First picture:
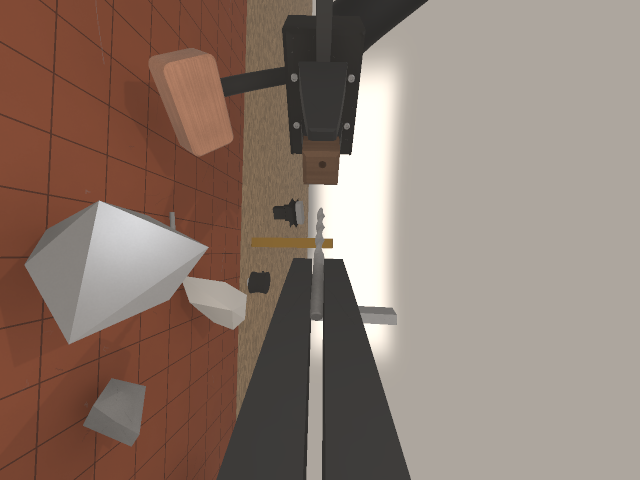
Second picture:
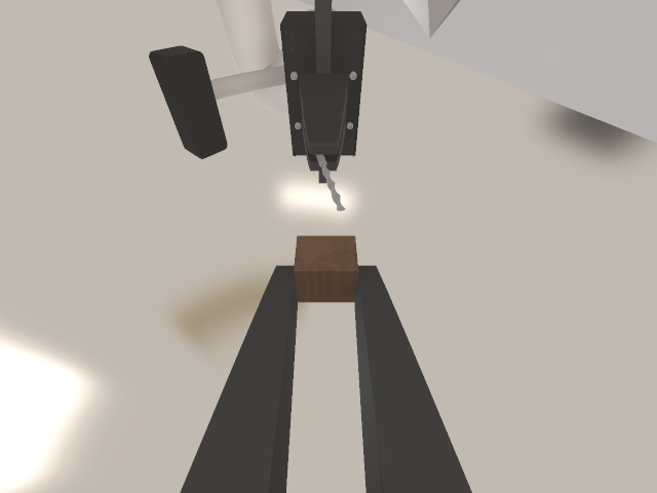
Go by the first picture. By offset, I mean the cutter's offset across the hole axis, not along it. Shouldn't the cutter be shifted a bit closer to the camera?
Yes
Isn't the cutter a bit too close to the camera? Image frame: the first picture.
No
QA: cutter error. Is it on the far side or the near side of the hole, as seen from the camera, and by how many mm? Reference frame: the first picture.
Far side, 10.6 mm
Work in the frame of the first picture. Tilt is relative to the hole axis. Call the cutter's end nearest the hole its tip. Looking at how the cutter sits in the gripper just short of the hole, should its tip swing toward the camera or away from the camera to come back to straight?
Its tip should swing 13° toward the camera.
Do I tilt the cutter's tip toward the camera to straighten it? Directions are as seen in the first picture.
Yes.
